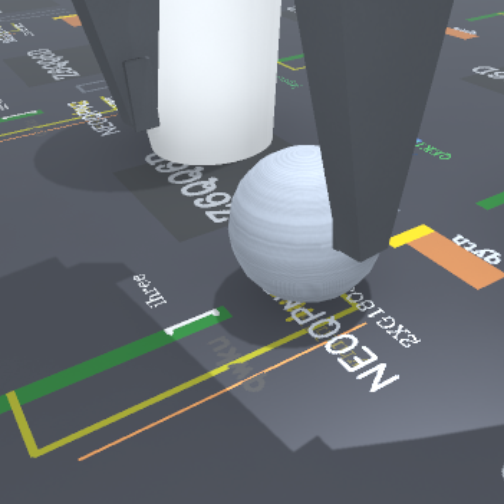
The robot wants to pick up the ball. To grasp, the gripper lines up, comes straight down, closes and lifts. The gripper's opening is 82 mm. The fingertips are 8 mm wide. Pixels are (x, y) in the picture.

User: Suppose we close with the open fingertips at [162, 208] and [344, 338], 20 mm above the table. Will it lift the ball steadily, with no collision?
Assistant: No
